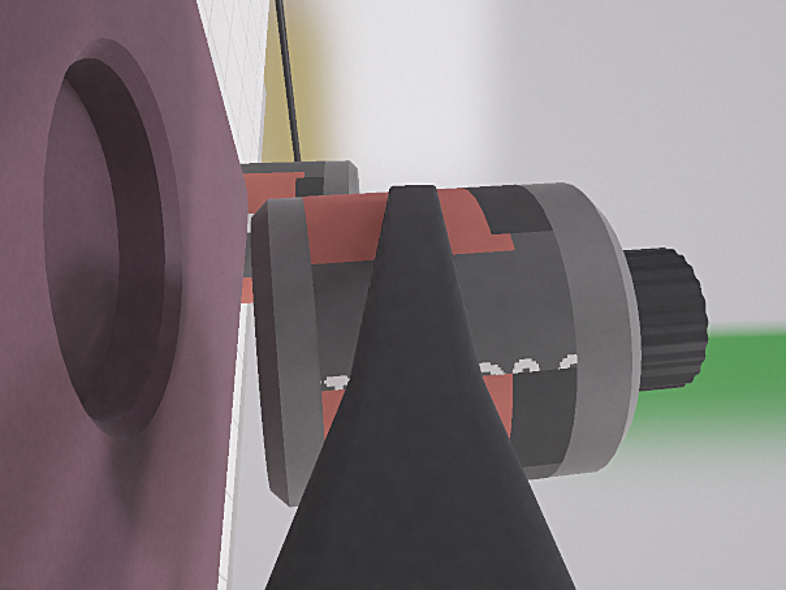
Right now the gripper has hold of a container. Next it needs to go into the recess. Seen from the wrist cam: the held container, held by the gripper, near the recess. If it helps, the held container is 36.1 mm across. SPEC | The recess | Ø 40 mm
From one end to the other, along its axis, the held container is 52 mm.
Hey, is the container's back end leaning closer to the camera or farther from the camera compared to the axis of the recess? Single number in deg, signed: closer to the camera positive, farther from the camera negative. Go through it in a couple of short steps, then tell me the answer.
If it were straight, the container would be seen about 81° from end-on
It's seen about 88° from end-on
Its back end leans 88 - 81 = 7° farther from the camera, so its leading end points closer to the camera
Final answer: -7
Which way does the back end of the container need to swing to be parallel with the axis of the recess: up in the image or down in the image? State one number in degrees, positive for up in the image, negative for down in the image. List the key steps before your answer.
Leading end at [261, 352]
50 mm back along its center line: [655, 318]
If it were straight, that would be at [679, 338]
The difference has a component of 17.9 px up in the image
At about 8.06 px/mm, that's 17.9 / 8.06 = 2.2 mm
Its back end leans asin(2.2 / 50) = 3° that way, so its leading end points down in the image
Final answer: -3
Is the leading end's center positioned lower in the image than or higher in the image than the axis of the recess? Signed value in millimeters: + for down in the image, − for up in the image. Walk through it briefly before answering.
Leading end at [261, 352], recess at [130, 241]
Gap along the axis ≈ 13.7 mm
Pushed straight in, it lands at [146, 355]
Its miss has a component of 114.6 px down in the image
Scale that way ≈ 8.64 px/mm
Offset = 114.6 / 8.64 = 13.3 mm
Final answer: 13.3
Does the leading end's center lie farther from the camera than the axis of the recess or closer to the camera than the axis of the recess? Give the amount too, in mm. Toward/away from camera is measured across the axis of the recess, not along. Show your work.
Leading end at [261, 352], recess at [130, 241]
Gap along the axis ≈ 13.7 mm
Pushed straight in, it lands at [146, 355]
Its miss has a component of 13.1 px farther from the camera
Scale that way ≈ 2.8 px/mm
Offset = 13.1 / 2.8 = 4.7 mm
Final answer: Farther, 4.7 mm
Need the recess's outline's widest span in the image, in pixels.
364 px
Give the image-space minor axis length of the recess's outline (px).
124 px
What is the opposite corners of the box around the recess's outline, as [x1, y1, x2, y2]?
[53, 58, 178, 421]
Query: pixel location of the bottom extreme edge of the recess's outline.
[135, 418]
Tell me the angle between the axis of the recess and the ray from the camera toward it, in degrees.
72°
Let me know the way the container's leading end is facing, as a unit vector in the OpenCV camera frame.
[-0.99, 0.07, -0.14]
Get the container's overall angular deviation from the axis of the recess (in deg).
8°
